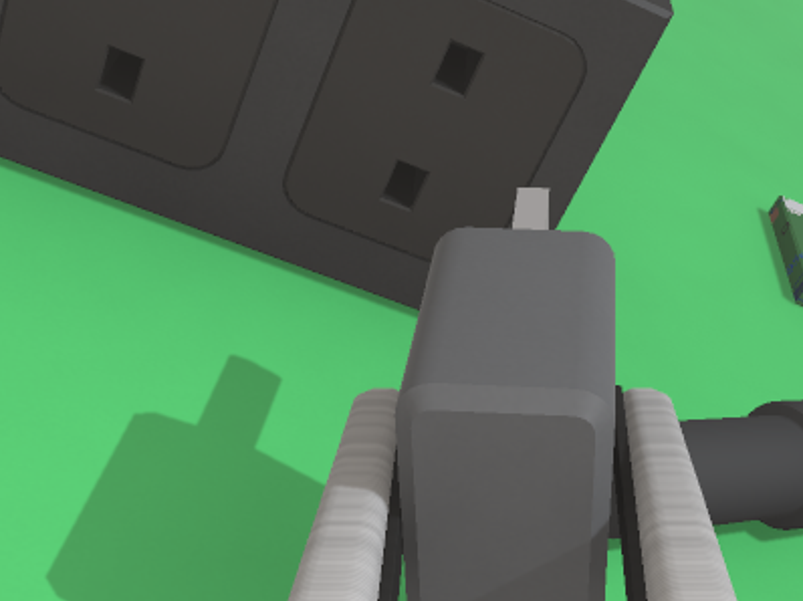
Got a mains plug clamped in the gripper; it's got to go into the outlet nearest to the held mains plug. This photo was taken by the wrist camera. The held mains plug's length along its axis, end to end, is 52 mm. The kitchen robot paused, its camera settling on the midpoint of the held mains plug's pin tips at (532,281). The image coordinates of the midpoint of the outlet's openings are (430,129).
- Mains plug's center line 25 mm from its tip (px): (520,389)
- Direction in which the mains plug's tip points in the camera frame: [0.07, -0.55, 0.84]
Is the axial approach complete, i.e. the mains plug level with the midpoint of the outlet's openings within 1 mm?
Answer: No
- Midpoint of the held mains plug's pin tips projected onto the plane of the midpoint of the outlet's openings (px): (529,154)
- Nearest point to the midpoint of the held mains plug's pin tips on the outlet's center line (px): (415,253)
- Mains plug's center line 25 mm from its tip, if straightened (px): (535,396)
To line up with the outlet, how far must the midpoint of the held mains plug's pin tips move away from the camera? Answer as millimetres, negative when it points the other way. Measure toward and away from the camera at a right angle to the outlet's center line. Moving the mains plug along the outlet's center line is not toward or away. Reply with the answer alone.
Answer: -3
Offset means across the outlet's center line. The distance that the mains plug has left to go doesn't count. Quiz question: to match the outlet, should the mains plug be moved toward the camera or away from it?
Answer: Toward it
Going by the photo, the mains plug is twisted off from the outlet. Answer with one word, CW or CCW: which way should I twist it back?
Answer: CW
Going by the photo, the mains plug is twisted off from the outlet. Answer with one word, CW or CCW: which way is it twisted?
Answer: CCW
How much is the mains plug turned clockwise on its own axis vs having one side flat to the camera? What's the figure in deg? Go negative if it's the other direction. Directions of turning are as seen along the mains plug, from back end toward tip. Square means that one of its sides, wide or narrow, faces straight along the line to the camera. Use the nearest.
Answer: -5
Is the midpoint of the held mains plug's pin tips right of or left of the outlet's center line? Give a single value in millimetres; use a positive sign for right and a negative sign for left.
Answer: 16
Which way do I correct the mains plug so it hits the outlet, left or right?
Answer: left
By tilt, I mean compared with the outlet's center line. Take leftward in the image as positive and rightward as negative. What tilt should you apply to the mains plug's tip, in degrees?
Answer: 4°
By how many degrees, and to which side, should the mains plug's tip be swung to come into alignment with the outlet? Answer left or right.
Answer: 4 degrees, left
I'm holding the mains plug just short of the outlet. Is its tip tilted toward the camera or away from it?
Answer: Away from the camera.
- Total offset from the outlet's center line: 16 mm
